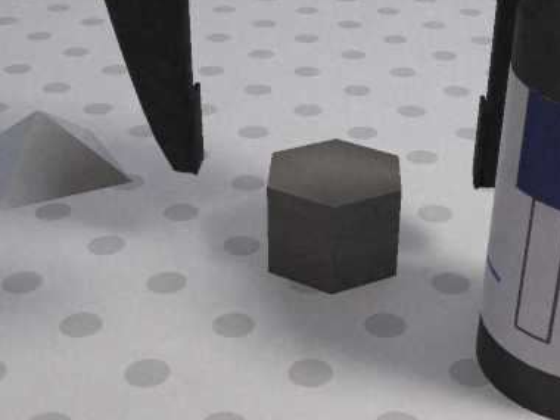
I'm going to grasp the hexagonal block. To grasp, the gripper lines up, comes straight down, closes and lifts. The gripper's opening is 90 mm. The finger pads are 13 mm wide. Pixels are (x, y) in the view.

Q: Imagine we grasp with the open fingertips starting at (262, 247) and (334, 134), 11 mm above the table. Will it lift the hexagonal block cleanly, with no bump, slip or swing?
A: No
